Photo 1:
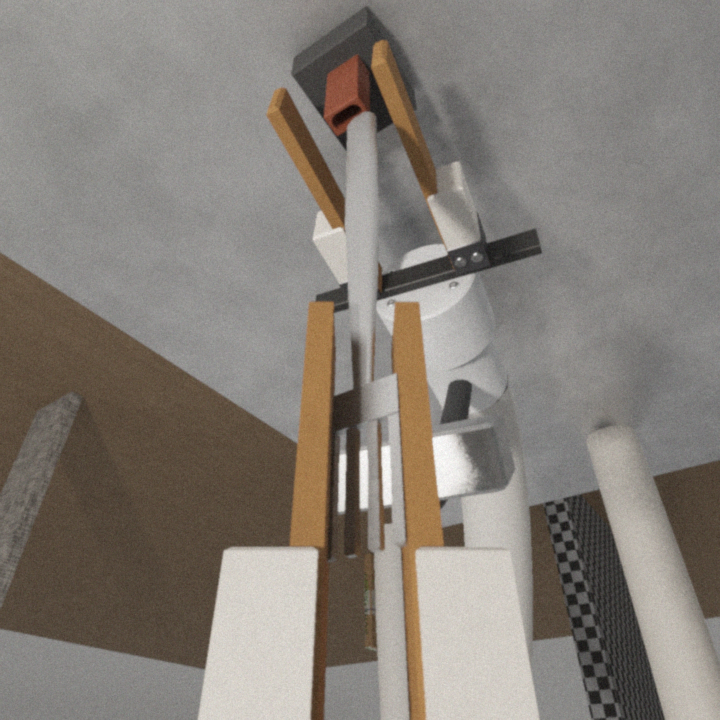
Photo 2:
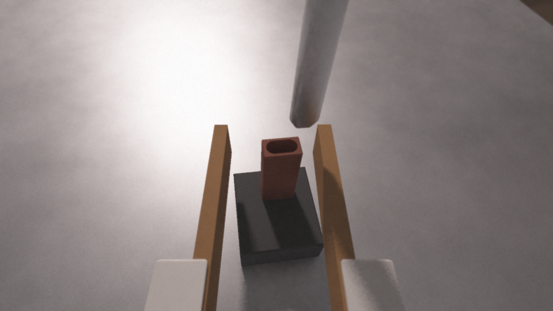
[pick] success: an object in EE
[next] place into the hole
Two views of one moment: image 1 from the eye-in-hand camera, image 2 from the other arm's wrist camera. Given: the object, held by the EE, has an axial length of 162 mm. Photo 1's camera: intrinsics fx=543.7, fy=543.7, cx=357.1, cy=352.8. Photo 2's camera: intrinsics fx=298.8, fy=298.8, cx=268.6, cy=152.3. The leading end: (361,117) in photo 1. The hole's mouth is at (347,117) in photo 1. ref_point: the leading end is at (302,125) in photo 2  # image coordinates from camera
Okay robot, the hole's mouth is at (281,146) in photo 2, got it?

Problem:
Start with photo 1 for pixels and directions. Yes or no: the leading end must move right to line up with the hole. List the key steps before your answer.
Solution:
Leading end at (361,117), hole at (347,117)
Gap along the axis ≈ 10.8 mm
Pushed straight in, it lands at (361,103)
Its miss has a component of 14.5 px right
Scale that way ≈ 2.55 px/mm
Offset = 14.5 / 2.55 = 5.7 mm
Answer: No
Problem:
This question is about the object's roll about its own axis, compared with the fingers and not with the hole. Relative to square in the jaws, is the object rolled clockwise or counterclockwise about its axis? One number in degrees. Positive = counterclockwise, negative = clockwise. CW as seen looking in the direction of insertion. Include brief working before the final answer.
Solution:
Across its leading end, its midline runs from (354,122) to (369,113)
Square in the fingers, that would run from (352,117) to (370,117)
So it's rolled about 32° counterclockwise
Answer: 32
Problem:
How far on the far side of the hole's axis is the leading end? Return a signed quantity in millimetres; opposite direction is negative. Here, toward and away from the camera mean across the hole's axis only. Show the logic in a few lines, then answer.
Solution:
Photo 1: leading end at (361,117), hole at (347,117)
Photo 2: leading end at (302,125), hole at (281,146)
Let g be the gap along the axis, d the offset away from photo 1's camera, and s the offset to the right in photo 1
s ≈ 5.7 mm
In photo 1 it looks 0.1 mm out along the axis: 0.46 g + 0.89 d - 0.02 s = 0.1
In photo 2 it looks 9.2 mm out along the axis: 0.61 g - 0.75 d - 0.25 s = 9.2
Solving: g = 10.8 mm, d = -5.4 mm
Answer: -5.4
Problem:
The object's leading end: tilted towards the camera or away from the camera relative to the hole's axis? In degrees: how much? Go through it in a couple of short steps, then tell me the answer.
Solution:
If it were straight, the object would be seen about 27° from end-on
It's seen about 27° from end-on
Its tail end leans 27 - 27 = 0°
Answer: 0 degrees
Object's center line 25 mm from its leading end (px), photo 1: (361,154)
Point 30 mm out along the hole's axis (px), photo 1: (345,158)
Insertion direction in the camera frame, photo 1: [0.00, -0.78, 0.63]
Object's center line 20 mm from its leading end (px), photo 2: (310,85)
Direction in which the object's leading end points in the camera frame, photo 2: [-0.04, 0.59, 0.81]
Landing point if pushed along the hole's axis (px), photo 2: (299,142)
